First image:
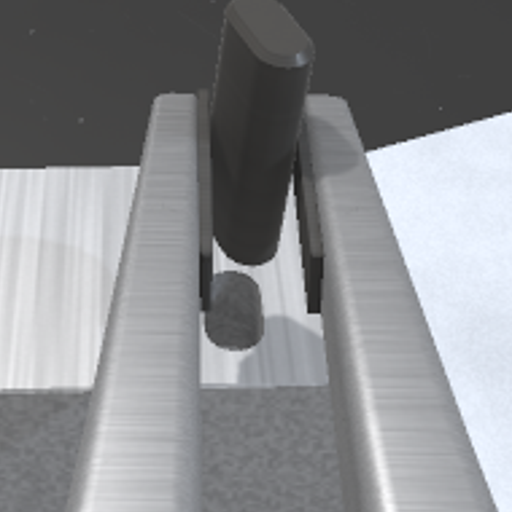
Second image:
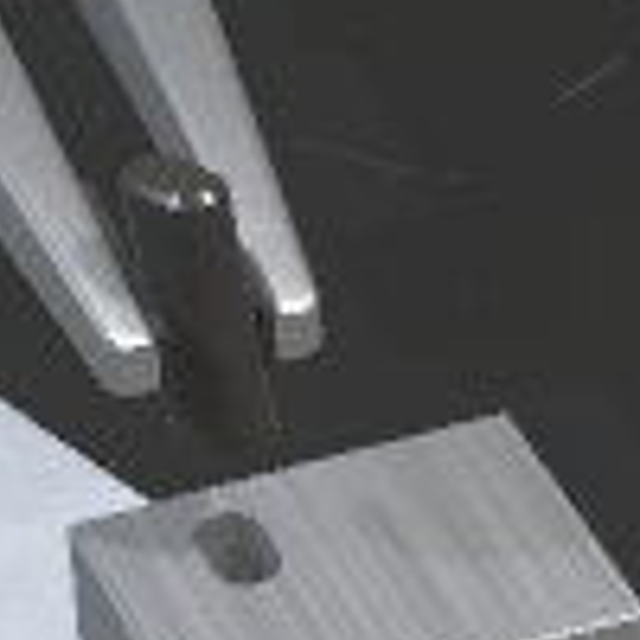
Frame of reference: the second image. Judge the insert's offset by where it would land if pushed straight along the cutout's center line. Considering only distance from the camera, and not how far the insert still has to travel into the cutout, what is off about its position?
It is too far from the camera

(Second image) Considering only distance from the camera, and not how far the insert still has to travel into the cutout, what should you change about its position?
Move it closer to the camera

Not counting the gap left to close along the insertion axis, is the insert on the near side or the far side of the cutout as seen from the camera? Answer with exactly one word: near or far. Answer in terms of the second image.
far

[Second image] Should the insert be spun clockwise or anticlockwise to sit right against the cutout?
clockwise

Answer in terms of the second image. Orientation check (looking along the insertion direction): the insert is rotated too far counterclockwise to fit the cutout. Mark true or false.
True

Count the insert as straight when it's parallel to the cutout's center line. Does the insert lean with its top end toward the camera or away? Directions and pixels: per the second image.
away

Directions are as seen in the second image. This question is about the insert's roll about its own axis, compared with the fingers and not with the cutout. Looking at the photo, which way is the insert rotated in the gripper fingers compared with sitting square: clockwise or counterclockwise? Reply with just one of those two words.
counterclockwise

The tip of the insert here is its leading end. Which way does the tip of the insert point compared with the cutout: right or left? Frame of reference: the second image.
Right

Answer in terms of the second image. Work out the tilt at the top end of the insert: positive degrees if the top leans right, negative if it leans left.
-6°

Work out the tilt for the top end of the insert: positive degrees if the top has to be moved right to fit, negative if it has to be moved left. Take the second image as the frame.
+6°
